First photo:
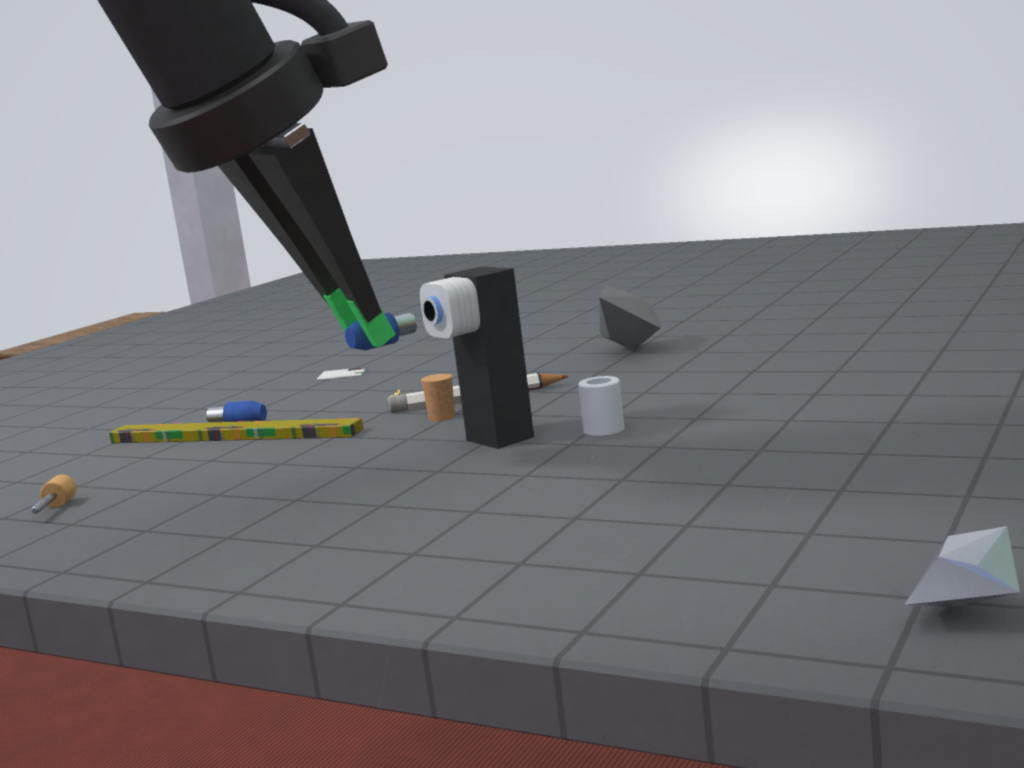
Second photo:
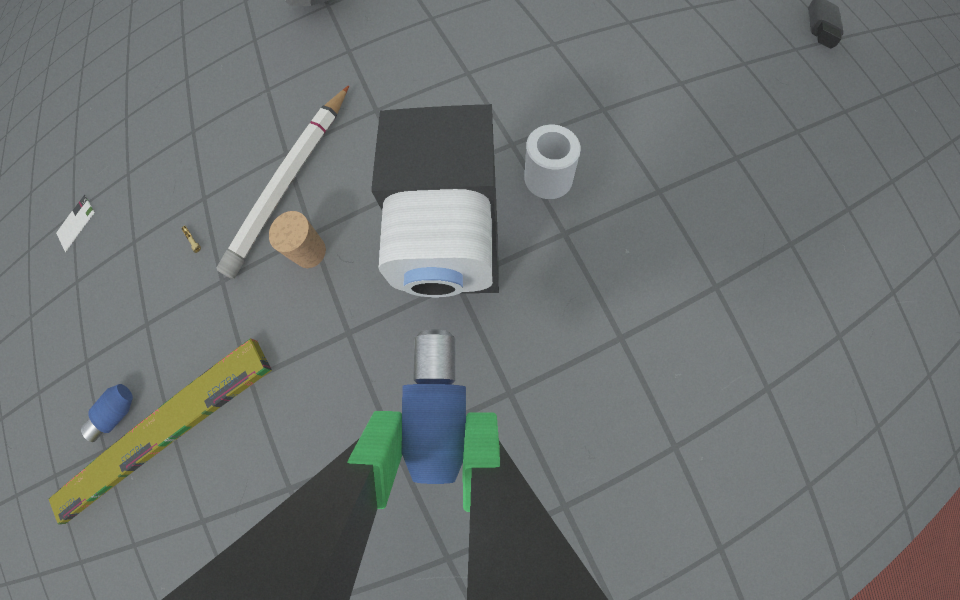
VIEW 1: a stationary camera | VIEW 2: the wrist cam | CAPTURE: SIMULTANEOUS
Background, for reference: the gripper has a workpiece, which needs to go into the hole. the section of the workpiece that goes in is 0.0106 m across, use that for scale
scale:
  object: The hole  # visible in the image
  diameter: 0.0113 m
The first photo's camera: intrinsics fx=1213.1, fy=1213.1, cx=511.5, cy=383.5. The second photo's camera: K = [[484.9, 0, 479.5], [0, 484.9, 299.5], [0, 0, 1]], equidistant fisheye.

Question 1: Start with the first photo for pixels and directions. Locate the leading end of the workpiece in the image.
(413, 322)
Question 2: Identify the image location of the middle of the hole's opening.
(429, 310)
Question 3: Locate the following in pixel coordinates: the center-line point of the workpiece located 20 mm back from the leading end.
(380, 330)
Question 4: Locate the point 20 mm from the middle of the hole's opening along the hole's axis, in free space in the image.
(396, 318)
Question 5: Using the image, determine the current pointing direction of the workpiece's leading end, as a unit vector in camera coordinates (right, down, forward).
[0.79, -0.23, 0.56]
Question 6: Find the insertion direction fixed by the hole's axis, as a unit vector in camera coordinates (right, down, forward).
[0.79, -0.23, 0.56]
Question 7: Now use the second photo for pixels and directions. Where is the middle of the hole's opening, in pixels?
(433, 289)
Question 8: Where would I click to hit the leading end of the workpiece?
(435, 332)
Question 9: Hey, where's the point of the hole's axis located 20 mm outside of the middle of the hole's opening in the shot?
(431, 367)
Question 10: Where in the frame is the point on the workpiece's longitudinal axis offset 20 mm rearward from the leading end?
(434, 410)
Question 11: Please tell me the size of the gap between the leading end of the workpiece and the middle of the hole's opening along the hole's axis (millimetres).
10.4 mm
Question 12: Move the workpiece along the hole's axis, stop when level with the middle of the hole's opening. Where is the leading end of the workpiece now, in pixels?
(435, 293)
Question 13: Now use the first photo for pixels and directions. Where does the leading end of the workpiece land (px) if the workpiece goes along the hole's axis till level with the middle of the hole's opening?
(430, 318)
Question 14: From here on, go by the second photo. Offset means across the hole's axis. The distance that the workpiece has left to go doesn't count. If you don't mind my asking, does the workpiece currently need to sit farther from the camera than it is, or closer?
closer
